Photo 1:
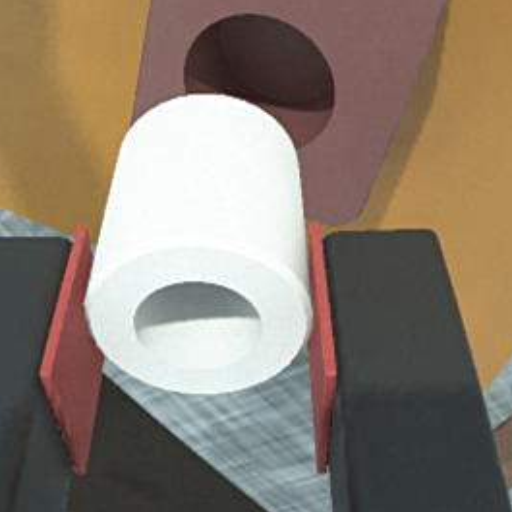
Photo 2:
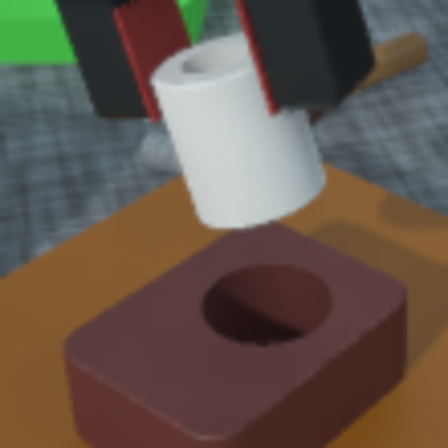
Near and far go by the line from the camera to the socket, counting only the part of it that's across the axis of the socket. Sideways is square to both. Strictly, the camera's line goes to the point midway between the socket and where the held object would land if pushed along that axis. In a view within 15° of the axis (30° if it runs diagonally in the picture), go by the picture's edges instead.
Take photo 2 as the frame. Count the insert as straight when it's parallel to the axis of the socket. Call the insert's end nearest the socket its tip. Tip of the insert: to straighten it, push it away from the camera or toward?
Away
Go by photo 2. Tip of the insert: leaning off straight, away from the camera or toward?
Toward
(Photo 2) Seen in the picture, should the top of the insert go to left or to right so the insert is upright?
right
